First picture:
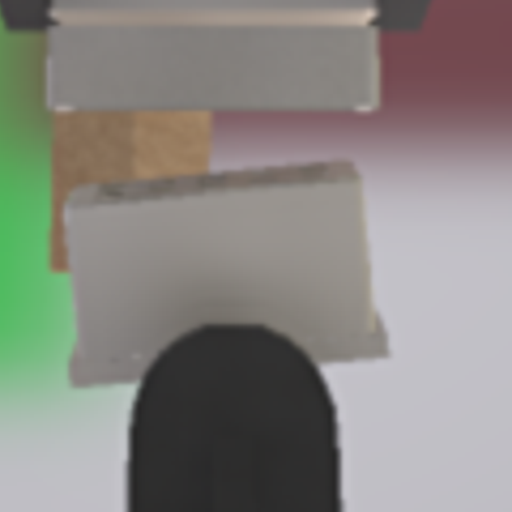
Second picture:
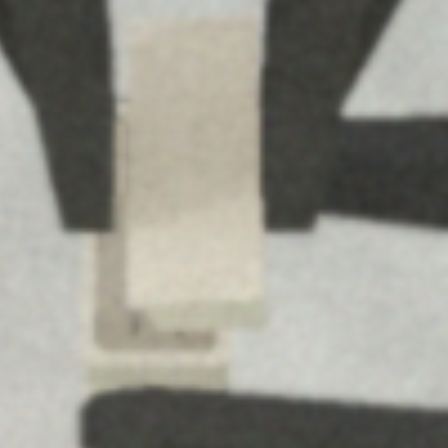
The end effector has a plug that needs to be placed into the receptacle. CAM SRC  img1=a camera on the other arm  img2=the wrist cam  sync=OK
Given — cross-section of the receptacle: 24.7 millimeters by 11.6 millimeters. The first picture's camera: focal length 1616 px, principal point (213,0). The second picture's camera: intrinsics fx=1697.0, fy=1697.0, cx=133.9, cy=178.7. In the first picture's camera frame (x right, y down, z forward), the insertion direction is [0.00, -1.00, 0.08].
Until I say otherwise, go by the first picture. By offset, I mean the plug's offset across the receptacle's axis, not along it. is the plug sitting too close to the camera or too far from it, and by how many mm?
too close to the camera, 5.1 mm
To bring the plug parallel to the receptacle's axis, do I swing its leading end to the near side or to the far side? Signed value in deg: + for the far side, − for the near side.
6.5
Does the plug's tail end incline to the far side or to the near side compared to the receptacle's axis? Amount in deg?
6.5° to the far side
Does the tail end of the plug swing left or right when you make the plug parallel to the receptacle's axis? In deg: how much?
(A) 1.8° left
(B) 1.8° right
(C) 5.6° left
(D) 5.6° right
C
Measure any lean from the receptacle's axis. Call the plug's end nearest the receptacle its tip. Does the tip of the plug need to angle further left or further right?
Further right
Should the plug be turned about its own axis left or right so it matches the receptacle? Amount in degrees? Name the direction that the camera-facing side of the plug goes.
0.0°
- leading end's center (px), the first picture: (212,181)
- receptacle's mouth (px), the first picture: (213,109)
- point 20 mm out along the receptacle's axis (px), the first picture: (213,345)
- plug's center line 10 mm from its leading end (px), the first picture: (223,300)
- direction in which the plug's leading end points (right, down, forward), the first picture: [-0.10, -0.99, -0.03]
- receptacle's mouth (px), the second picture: (156,230)
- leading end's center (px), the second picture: (210,205)
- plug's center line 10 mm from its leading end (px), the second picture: (198,172)
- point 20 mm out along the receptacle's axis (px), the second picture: (152,143)
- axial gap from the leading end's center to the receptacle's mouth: 6.0 mm
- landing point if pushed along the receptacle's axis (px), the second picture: (209,228)
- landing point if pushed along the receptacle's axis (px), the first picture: (212,108)
